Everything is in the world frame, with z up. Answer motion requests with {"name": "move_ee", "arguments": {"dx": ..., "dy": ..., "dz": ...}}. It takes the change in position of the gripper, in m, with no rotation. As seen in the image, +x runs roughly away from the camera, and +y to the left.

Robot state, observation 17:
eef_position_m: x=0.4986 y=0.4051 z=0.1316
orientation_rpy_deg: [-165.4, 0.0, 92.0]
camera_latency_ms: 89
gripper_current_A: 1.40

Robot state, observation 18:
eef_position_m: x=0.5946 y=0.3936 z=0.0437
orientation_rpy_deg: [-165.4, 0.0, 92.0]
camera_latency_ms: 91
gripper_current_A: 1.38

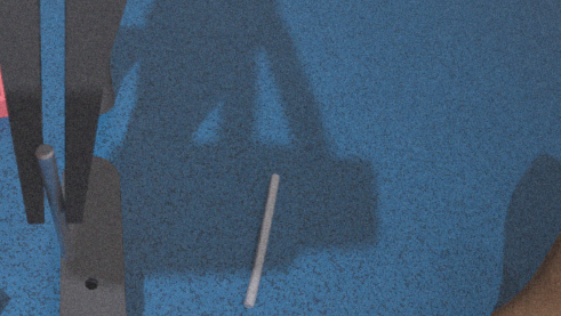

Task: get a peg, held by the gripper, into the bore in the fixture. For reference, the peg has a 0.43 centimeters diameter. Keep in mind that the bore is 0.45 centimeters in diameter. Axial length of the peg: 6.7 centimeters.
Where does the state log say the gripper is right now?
x=0.5946 y=0.3936 z=0.0437

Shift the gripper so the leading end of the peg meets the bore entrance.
{"name": "move_ee", "arguments": {"dx": -0.0076, "dy": -0.0078, "dz": -0.0049}}

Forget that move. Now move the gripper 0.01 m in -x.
{"name": "move_ee", "arguments": {"dx": -0.0100, "dy": 0.0000, "dz": 0.0000}}

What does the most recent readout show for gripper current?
1.38 A
